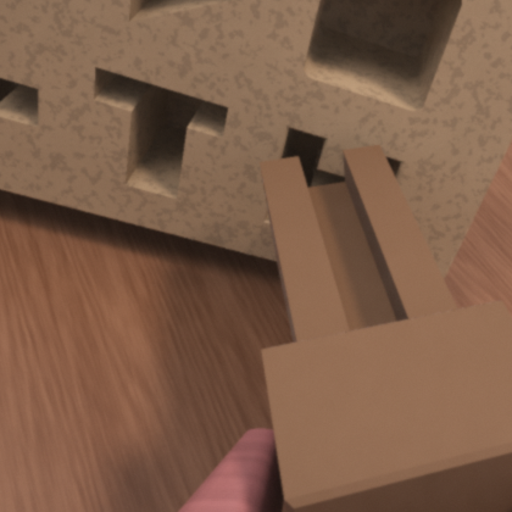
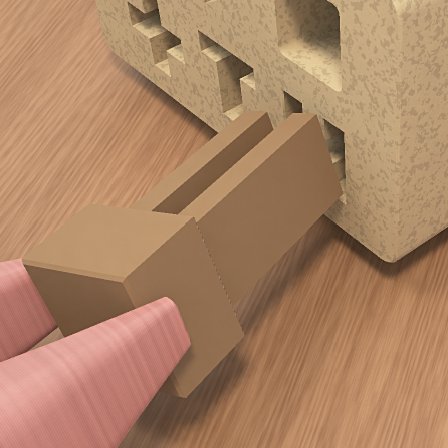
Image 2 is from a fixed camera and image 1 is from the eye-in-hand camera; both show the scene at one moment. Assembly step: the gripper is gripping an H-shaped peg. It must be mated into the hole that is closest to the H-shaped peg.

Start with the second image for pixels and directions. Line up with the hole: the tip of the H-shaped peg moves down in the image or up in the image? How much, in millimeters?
Down, 2.1 mm
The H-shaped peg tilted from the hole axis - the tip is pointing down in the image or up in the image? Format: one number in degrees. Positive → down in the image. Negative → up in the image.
-10
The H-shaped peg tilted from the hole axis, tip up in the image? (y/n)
Yes
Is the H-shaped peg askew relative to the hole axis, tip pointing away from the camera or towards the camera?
Away
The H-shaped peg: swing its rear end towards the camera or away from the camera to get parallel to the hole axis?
Away
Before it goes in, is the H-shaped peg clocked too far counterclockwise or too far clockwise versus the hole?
counterclockwise
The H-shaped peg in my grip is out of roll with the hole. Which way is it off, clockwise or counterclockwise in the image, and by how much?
Counterclockwise, by 19°.
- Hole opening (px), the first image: (331, 192)
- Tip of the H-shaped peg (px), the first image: (324, 199)
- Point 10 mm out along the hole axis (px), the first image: (327, 213)
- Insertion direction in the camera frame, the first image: [0.00, -0.63, 0.78]
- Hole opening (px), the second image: (314, 147)
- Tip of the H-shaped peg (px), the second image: (296, 150)
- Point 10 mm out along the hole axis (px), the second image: (290, 161)
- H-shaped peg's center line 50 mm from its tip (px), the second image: (202, 236)
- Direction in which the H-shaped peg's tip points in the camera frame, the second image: [0.51, -0.61, 0.61]
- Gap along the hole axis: 6.4 mm
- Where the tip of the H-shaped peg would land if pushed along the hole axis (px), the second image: (311, 142)
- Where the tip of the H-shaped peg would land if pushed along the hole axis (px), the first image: (327, 186)
